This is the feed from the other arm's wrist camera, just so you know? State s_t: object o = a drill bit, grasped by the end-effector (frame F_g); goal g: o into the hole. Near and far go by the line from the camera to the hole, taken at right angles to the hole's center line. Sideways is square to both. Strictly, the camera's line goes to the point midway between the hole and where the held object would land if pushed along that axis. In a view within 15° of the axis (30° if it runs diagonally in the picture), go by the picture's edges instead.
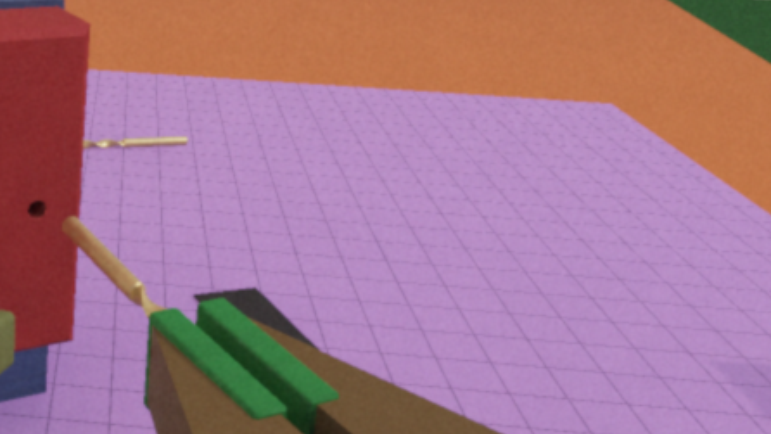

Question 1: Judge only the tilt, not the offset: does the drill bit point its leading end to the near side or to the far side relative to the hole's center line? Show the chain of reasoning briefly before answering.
Leading end at (69, 224)
30 mm back along its center line: (145, 301)
If it were straight, that would be at (143, 294)
The difference has a component of 5.7 px to the far side
At about 4.5 px/mm, that's 5.7 / 4.5 = 1.3 mm
Its back end leans asin(1.3 / 30) = 2° that way, so its leading end points to the near side
Answer: near side
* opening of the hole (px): (37, 210)
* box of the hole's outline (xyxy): [28, 201, 45, 219]
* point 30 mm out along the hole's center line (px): (101, 274)
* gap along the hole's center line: 13.8 mm
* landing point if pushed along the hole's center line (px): (42, 197)
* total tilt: 3°
